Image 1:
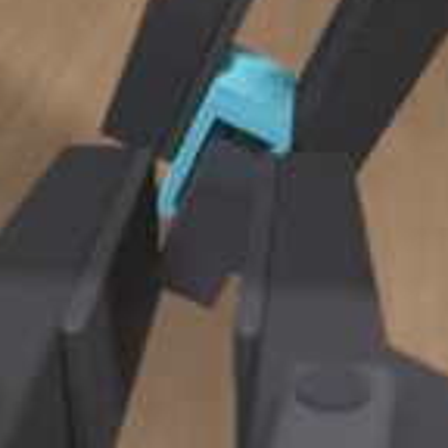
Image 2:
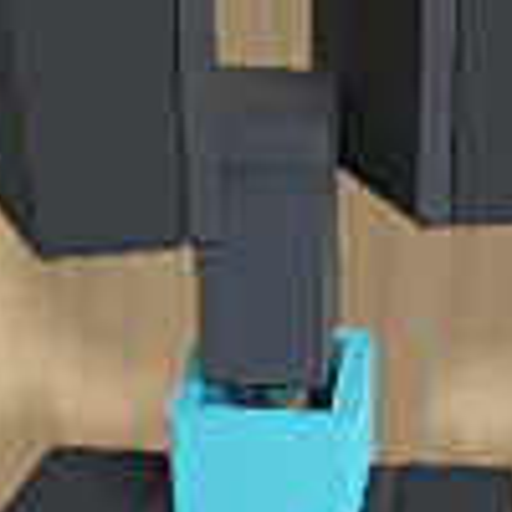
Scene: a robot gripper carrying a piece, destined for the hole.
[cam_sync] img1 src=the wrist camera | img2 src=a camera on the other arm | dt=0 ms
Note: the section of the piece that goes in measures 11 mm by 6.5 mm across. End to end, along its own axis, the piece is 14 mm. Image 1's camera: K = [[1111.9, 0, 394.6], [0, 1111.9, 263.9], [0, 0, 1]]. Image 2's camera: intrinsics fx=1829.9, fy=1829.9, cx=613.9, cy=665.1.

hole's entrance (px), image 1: (222, 175)
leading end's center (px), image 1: (219, 189)
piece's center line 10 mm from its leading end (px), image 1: (210, 227)
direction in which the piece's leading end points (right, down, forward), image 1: [-0.05, -0.44, 0.89]
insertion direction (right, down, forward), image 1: [-0.05, -0.44, 0.89]
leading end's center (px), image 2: (273, 353)
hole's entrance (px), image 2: (275, 370)
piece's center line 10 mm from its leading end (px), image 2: (269, 174)
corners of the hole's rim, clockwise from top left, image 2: (224, 331), (347, 337), (331, 412), (195, 406)
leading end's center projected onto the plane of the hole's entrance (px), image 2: (273, 360)
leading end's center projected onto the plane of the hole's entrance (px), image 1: (219, 187)
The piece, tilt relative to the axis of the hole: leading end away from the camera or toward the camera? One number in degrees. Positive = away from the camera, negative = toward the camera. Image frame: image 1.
0
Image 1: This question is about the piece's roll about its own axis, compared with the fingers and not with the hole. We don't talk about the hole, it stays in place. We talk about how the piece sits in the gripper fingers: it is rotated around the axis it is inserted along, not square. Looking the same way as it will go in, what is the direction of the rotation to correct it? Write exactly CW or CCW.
CCW
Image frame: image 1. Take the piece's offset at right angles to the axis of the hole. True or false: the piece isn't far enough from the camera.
False
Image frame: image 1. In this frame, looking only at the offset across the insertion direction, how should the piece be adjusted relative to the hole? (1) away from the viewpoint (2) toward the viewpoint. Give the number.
2
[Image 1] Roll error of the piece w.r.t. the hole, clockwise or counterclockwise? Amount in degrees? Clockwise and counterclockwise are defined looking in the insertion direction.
0°
